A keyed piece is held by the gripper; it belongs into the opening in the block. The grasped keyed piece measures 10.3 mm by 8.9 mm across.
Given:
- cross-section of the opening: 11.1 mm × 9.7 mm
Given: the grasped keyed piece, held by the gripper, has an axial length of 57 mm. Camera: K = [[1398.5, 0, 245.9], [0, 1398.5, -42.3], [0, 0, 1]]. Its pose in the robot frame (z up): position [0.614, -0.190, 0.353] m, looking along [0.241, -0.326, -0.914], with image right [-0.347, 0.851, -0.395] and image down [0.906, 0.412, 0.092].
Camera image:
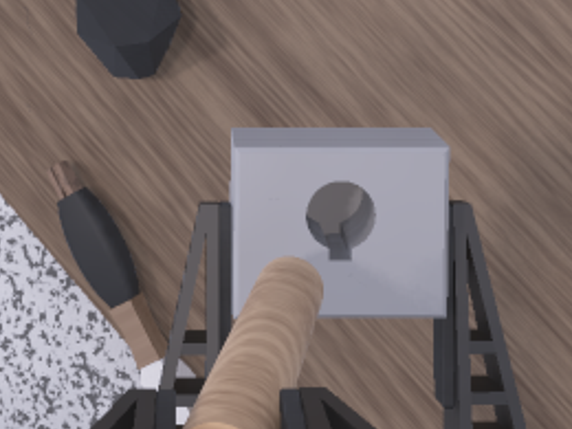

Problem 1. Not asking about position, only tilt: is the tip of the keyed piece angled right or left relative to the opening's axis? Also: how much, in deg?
Right, 10°
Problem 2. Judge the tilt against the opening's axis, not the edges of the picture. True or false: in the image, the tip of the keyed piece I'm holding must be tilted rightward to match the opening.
False
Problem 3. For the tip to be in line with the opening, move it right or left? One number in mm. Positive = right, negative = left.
9.8
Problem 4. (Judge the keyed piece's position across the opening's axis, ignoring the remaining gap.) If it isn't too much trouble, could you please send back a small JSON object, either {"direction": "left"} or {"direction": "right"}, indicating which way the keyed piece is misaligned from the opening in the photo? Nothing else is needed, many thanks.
{"direction": "left"}
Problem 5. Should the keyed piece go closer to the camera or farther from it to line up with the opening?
Closer
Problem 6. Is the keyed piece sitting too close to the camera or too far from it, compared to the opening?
Too far
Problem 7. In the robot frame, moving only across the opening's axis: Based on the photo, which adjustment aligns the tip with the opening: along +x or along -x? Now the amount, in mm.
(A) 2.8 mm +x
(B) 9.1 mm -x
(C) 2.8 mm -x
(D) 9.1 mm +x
B
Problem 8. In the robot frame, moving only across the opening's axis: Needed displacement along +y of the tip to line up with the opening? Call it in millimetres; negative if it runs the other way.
3.9
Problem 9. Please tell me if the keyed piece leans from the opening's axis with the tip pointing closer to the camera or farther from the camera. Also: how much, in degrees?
Farther, 4°
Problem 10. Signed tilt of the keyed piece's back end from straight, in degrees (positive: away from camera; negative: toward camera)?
-4°
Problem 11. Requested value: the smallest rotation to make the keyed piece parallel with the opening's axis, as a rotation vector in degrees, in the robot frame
[-10, -4, -1]
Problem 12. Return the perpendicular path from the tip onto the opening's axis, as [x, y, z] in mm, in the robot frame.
[-9.1, 3.9, -3.7]
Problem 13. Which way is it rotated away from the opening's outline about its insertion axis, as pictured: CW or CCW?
CW
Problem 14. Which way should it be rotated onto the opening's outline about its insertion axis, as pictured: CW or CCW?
CCW
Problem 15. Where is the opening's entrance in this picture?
(340, 215)
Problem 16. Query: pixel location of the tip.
(290, 289)
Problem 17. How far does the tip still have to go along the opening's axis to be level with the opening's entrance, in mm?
Hard to tell when looking along the axis: roughly 0 to 14 mm. A side view would help.
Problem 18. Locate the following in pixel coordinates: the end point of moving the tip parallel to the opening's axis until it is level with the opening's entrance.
(283, 266)
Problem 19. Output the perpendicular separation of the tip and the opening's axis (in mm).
10.5 mm
